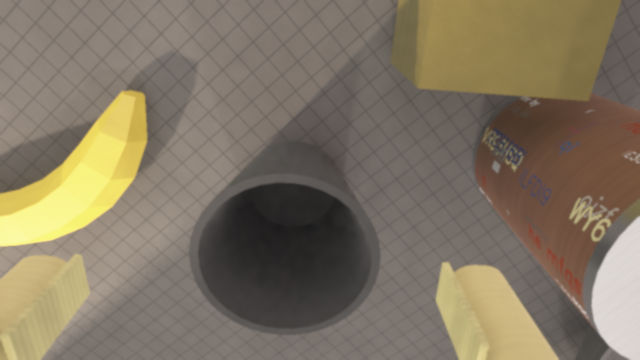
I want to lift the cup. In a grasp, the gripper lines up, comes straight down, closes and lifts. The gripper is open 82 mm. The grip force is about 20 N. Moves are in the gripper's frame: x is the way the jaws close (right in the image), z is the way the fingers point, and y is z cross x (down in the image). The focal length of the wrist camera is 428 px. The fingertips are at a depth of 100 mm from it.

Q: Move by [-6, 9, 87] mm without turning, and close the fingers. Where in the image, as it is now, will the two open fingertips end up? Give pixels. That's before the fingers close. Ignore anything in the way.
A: [175, 168] and [367, 173]

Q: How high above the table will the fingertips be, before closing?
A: 47 mm

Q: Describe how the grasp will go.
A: It slips out as the fingers close.

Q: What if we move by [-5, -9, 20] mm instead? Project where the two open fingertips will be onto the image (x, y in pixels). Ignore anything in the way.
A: [99, 199] and [406, 207]

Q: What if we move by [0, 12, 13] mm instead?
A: [119, 282] and [419, 288]

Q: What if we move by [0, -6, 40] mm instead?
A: [145, 182] and [407, 189]

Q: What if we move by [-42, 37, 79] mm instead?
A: [92, 231] and [282, 236]

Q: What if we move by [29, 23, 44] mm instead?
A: [245, 253] and [478, 258]
